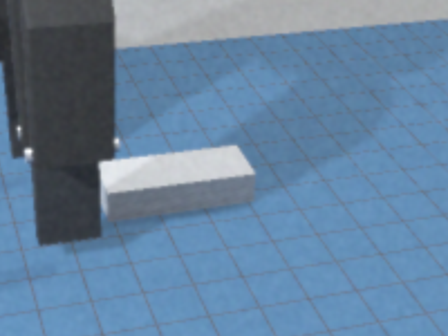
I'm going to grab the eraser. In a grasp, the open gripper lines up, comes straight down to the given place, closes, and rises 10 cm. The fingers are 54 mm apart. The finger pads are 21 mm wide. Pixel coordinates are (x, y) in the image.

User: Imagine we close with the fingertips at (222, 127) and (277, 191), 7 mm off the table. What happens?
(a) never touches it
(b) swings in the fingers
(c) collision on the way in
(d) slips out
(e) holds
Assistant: e
